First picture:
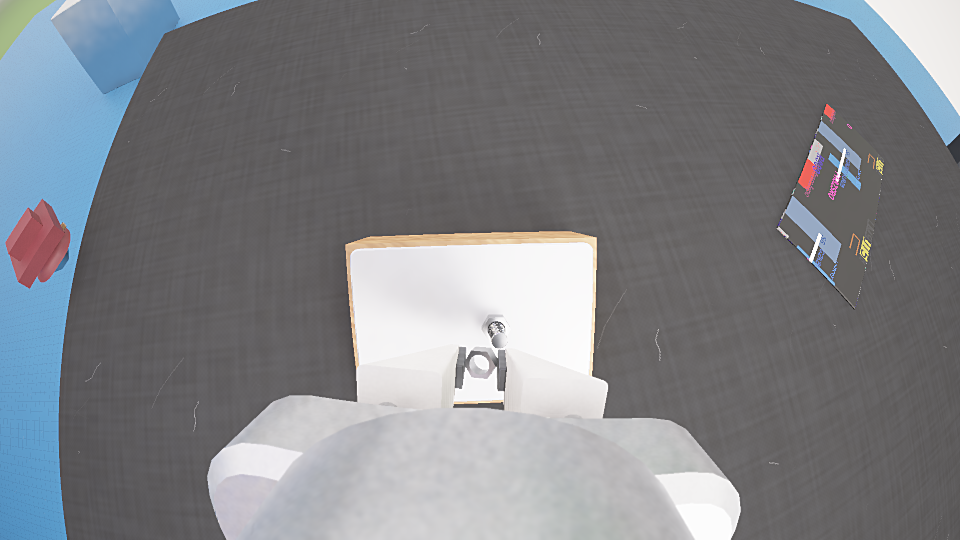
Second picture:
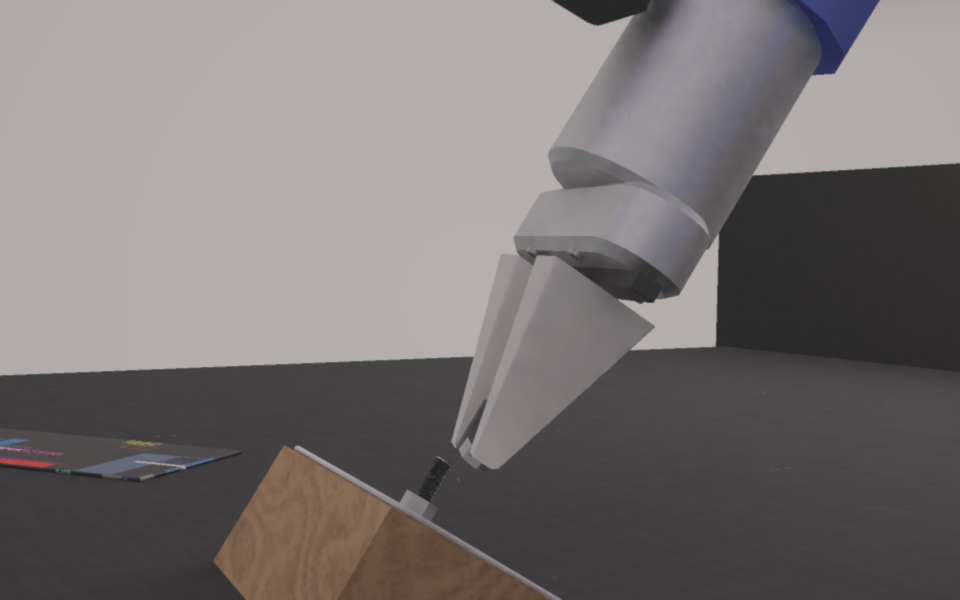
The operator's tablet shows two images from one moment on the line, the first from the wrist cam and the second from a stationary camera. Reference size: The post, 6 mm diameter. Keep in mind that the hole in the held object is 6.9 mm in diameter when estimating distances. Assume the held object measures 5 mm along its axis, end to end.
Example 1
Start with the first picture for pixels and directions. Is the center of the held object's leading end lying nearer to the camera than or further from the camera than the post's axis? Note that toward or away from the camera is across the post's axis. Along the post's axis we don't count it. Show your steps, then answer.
The first picture: leading end at [483, 360], post at [499, 340]
The second picture: leading end at [472, 461], post at [444, 460]
Let g be the gap along the axis, d the offset away from the first picture's camera, and s the offset to the right in the first picture
s ≈ -6.6 mm
In the first picture it looks 4.9 mm out along the axis: 0.32 g + 0.94 d + 0.07 s = 4.9
In the second picture it looks 4.2 mm out along the axis: 1.0 g - 0.03 d - 0.05 s = 4.2
Solving: g = 4.0 mm, d = 4.3 mm
=> further
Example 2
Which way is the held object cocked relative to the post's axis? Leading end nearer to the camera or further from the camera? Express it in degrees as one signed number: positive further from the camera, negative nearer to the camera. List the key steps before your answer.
Leading end at [483, 360]
10 mm back along its center line: [474, 369]
If it were straight, that would be at [485, 371]
The difference has a component of 2.8 px nearer to the camera
At about 2.87 px/mm, that's 2.8 / 2.87 = 1.0 mm
Its tail end leans asin(1.0 / 10) = 6° that way, so its leading end points further from the camera
=> 6
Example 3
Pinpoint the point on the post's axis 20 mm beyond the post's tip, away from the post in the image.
[505, 361]
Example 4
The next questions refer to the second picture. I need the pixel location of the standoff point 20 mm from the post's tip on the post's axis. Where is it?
[477, 405]
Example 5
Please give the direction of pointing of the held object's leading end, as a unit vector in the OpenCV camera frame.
[-0.59, 0.80, 0.15]
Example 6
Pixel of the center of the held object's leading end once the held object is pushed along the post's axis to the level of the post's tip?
[465, 472]
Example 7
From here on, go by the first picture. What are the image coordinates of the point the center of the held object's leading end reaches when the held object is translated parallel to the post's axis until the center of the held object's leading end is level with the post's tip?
[483, 356]
